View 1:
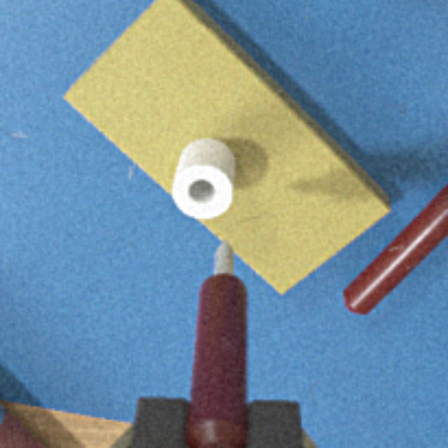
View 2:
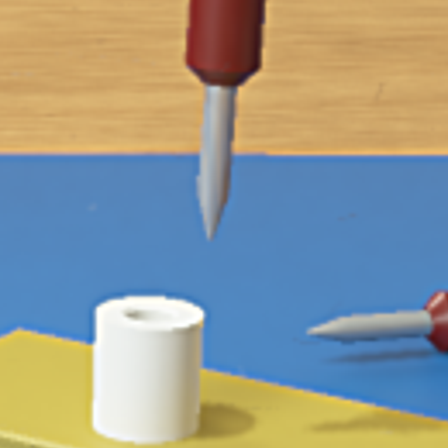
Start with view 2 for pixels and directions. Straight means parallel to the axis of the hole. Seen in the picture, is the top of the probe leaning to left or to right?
right

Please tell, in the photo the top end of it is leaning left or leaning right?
right

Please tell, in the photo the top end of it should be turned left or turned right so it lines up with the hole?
left

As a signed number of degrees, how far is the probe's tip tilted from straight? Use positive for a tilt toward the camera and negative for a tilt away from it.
+3°

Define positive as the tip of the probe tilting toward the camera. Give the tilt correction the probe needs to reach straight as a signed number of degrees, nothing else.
-3

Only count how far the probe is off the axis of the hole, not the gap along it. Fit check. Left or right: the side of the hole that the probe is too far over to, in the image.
Right

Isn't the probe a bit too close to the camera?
Yes

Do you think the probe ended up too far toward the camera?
Yes

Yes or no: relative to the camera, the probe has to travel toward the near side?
No
